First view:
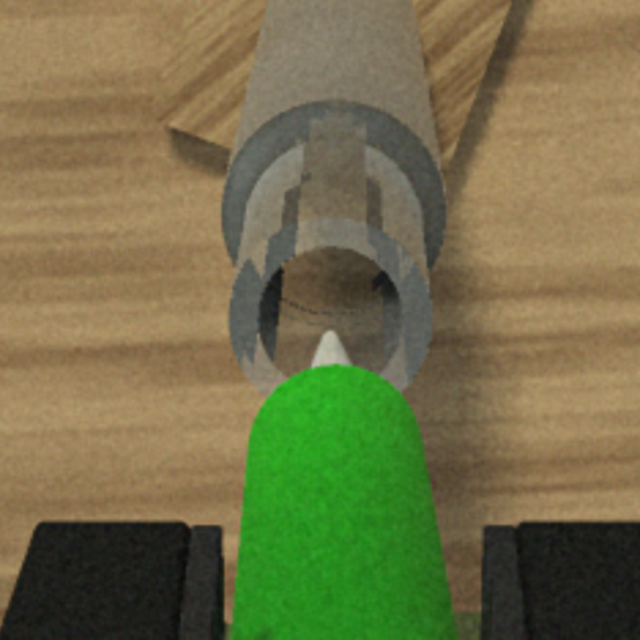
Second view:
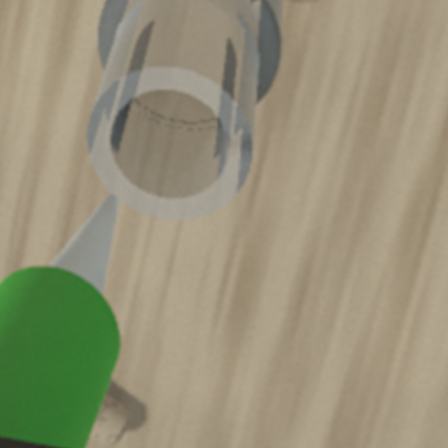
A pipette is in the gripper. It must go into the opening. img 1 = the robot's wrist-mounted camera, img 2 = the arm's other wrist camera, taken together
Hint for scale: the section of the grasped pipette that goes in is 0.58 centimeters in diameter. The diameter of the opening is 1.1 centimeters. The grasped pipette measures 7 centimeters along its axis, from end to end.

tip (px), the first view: [330, 340]
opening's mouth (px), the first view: [330, 319]
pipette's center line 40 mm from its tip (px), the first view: [341, 598]
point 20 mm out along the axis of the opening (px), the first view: [326, 434]
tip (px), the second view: [112, 201]
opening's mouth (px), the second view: [168, 144]
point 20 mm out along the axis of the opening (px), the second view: [147, 254]
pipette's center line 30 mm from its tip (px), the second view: [21, 397]
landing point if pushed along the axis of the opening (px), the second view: [130, 130]
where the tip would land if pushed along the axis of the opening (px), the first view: [332, 269]
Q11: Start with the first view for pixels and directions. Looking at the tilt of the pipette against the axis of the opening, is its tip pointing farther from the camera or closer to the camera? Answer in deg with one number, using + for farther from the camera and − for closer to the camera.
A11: 5
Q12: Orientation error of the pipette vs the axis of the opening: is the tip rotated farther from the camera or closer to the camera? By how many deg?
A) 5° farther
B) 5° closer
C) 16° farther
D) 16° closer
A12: A
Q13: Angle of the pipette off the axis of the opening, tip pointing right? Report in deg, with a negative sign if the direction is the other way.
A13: -1
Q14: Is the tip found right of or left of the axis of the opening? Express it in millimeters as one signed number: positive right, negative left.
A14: 0
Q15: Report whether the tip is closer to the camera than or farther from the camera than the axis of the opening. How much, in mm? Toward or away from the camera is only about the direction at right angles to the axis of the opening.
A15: closer, 4 mm
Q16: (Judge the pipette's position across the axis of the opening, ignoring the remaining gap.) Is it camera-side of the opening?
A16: Yes.
